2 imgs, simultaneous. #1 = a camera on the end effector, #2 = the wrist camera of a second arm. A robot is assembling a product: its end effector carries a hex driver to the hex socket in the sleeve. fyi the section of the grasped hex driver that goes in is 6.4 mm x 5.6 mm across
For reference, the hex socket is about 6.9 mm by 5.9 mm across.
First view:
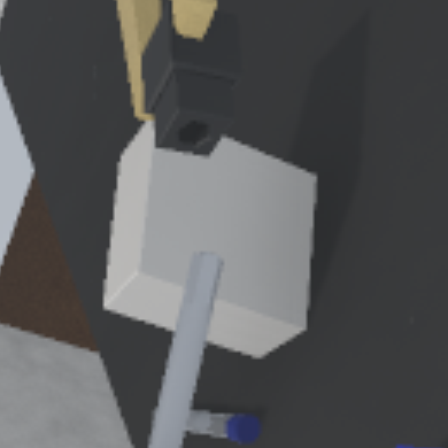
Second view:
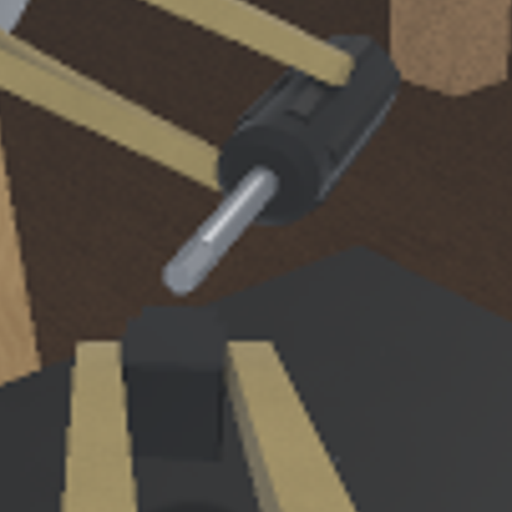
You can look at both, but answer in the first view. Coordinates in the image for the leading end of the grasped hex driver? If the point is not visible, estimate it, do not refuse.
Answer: [208, 256]
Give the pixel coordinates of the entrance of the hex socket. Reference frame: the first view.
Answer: [194, 134]
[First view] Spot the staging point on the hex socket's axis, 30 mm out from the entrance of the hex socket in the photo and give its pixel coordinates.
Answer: [202, 269]
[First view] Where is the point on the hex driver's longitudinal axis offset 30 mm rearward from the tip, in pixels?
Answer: [173, 409]
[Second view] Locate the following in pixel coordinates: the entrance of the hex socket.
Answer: [178, 342]
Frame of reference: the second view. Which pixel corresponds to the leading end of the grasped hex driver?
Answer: [178, 280]
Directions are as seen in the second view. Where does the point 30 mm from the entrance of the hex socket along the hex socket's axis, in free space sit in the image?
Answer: [186, 272]
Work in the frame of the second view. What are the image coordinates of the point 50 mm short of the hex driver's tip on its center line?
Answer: [274, 169]
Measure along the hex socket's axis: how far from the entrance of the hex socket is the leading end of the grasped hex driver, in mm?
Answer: 27.9 mm
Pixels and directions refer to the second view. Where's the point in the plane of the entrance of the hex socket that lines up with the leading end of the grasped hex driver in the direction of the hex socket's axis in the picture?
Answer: [169, 346]
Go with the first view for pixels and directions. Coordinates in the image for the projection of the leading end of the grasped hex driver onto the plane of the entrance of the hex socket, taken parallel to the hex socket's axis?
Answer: [200, 130]
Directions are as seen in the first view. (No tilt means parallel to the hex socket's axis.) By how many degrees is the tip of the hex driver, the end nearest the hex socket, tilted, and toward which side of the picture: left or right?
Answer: 17° to the right
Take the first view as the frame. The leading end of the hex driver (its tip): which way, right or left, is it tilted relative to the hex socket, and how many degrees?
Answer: Right, 17°
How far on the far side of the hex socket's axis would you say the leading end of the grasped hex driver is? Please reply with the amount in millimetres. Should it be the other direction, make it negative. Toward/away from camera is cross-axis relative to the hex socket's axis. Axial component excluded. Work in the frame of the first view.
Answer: -0.8
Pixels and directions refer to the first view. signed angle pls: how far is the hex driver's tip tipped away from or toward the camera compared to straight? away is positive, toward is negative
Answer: -14°
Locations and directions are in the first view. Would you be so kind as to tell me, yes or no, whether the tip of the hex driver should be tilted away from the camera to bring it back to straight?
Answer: Yes
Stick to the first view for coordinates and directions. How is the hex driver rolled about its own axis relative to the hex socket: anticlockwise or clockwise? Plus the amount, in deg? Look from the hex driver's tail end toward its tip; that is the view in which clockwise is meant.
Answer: Unclear from this view: somewhere between 4 degrees anticlockwise and 33 degrees anticlockwise. A closer look or another angle would help.
